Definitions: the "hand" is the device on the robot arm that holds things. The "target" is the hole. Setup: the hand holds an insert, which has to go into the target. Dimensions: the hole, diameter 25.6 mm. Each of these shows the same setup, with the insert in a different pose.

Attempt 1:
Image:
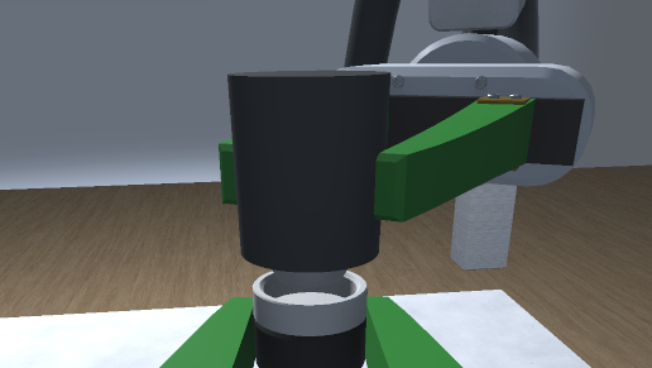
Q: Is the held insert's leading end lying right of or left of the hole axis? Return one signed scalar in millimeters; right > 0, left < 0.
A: 0
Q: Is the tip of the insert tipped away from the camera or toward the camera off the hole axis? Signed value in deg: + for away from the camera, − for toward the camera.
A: 0
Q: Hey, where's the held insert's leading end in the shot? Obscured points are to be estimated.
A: [309, 276]
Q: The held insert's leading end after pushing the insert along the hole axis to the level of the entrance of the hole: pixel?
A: [309, 283]
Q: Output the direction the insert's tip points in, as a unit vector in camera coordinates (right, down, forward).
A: [0.01, 0.90, 0.43]

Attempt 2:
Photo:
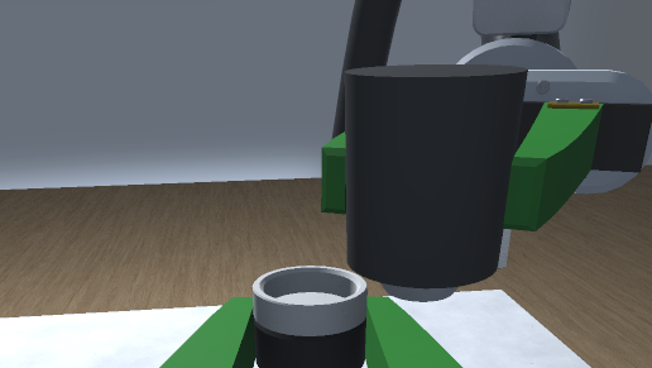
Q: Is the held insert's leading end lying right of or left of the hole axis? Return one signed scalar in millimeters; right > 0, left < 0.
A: 28
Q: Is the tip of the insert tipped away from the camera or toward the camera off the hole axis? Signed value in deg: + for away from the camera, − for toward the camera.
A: 2
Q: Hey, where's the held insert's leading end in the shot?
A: [418, 287]
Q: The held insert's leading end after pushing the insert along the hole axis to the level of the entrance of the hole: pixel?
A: [418, 299]
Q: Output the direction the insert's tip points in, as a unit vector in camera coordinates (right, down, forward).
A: [0.02, 0.89, 0.46]

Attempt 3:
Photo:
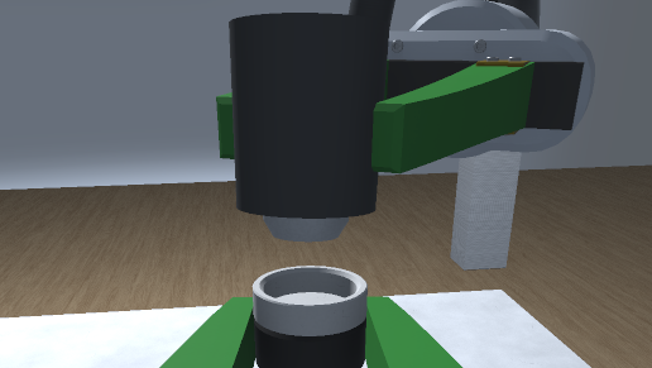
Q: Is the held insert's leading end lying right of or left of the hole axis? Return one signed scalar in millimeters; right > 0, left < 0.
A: -1
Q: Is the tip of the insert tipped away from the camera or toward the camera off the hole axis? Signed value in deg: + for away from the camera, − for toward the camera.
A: -5
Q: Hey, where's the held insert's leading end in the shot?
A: [305, 235]
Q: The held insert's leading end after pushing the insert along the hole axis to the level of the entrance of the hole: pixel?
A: [305, 280]
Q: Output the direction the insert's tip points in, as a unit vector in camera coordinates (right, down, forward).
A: [-0.02, 0.94, 0.34]

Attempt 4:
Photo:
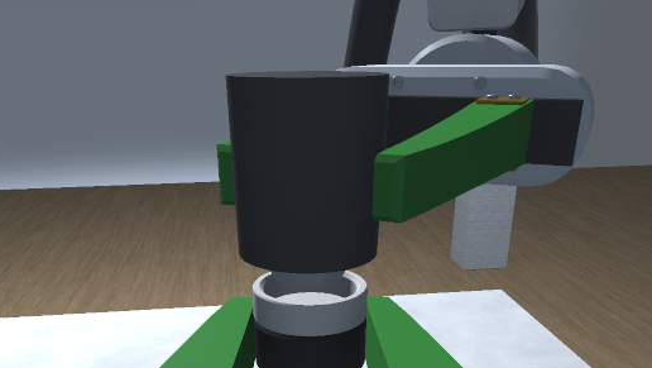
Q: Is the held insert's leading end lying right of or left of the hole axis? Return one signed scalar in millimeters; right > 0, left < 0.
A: -1
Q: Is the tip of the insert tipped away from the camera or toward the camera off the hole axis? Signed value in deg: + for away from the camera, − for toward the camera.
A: 0
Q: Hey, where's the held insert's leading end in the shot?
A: [307, 277]
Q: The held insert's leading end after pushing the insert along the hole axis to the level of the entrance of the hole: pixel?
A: [307, 284]
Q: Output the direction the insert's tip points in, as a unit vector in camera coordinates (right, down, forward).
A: [0.01, 0.90, 0.43]

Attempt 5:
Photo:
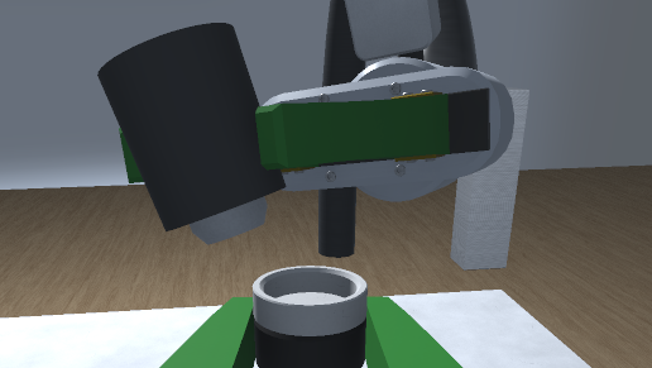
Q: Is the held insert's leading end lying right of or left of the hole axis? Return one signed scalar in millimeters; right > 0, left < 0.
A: -20
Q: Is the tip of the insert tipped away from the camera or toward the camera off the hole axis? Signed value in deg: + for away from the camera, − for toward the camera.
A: -11
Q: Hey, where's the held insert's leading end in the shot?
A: [235, 233]
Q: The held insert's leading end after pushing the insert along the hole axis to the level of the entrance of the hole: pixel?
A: [237, 266]
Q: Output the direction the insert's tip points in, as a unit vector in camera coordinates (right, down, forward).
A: [0.34, 0.91, 0.26]

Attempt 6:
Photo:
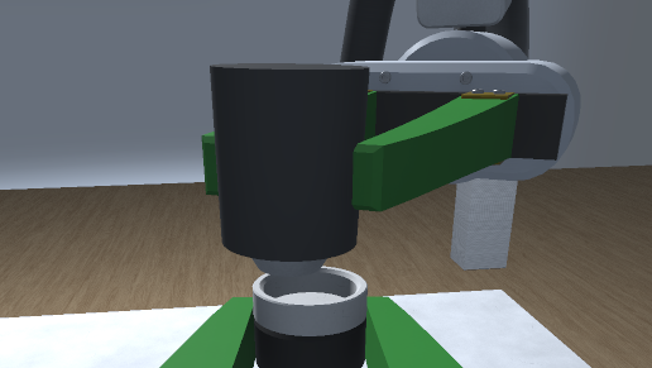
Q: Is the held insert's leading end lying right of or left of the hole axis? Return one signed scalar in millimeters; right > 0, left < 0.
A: -6
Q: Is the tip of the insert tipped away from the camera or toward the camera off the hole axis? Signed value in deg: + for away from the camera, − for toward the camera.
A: 1
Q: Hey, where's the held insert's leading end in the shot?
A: [289, 265]
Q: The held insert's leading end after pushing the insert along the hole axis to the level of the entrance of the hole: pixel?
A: [289, 278]
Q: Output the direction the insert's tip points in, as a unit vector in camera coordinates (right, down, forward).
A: [-0.01, 0.90, 0.44]

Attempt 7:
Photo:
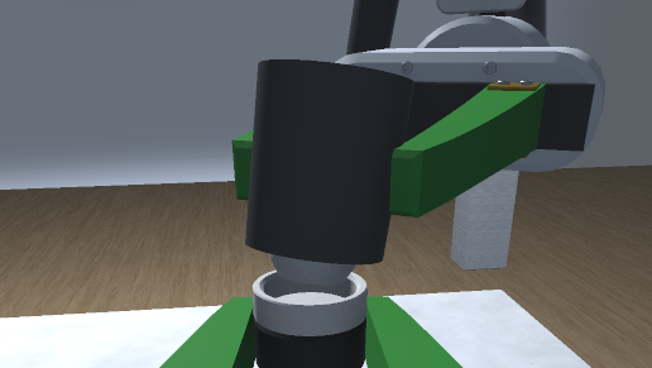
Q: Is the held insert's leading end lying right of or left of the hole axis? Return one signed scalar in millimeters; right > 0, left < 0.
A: 0
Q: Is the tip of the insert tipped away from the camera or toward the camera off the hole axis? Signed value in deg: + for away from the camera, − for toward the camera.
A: -9
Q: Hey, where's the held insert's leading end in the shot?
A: [310, 277]
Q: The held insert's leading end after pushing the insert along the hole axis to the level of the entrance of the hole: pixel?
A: [310, 286]
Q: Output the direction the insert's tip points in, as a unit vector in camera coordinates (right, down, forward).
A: [-0.12, 0.95, 0.29]

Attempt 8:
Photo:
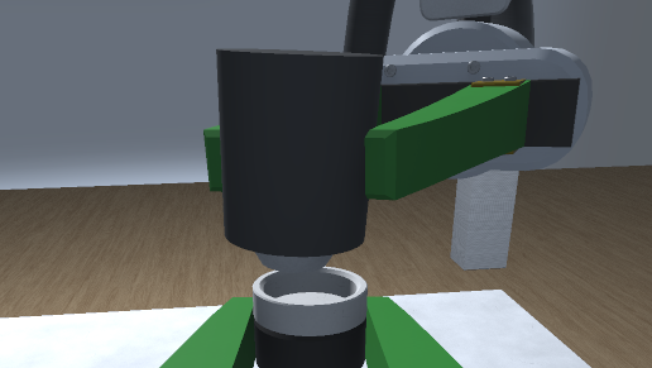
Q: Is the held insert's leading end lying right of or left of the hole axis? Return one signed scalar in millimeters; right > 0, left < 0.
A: -4
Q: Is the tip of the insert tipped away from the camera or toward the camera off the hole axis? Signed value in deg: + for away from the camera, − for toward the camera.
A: 1
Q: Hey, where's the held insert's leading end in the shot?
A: [293, 261]
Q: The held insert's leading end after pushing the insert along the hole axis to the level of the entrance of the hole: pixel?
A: [294, 284]
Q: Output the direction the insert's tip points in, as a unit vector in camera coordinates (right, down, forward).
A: [-0.04, 0.90, 0.44]
